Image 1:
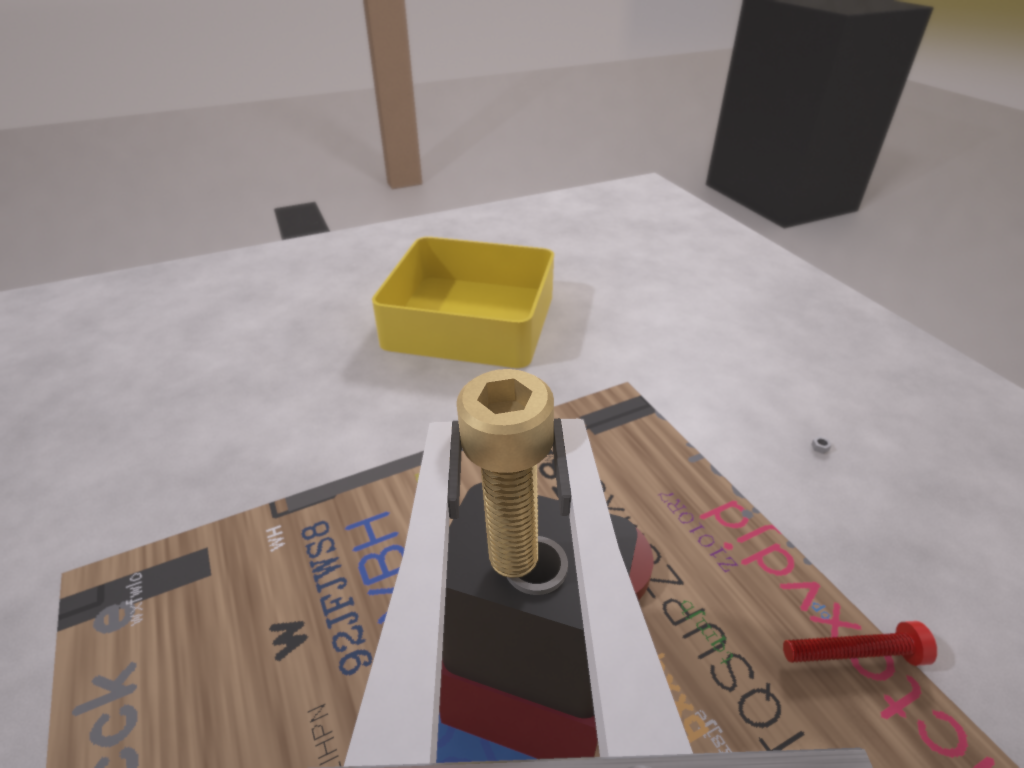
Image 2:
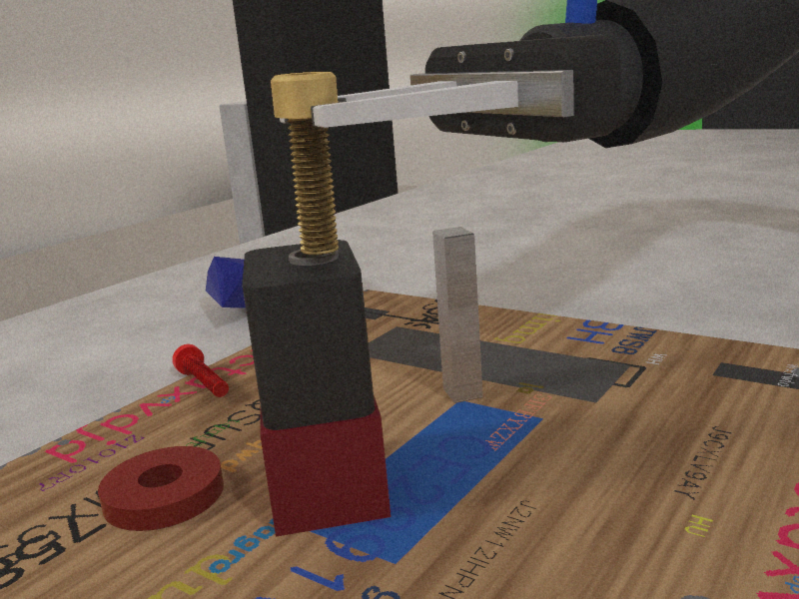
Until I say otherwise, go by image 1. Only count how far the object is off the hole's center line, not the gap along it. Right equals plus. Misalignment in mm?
-7.3 mm
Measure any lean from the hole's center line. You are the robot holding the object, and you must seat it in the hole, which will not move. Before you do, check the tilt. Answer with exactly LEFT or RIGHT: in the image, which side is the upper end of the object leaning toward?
LEFT
